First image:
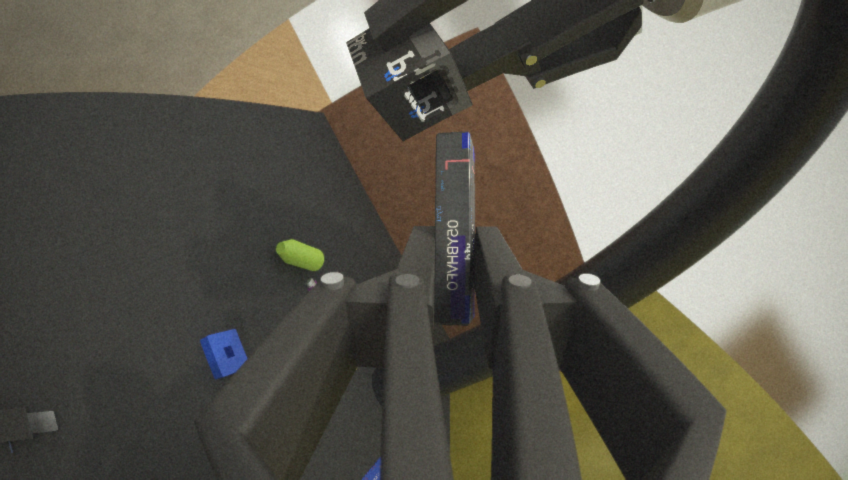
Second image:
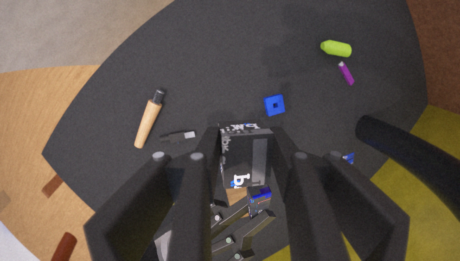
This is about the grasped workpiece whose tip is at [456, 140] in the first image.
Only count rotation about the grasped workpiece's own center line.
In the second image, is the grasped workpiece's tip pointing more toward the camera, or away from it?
Toward

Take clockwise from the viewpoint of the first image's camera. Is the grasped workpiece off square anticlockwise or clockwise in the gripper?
Anticlockwise

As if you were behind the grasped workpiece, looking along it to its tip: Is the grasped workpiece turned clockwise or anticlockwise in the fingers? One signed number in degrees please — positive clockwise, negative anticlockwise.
-11

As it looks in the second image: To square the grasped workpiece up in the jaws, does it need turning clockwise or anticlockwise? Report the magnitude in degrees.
11° anticlockwise

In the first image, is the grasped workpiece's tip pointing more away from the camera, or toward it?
Away
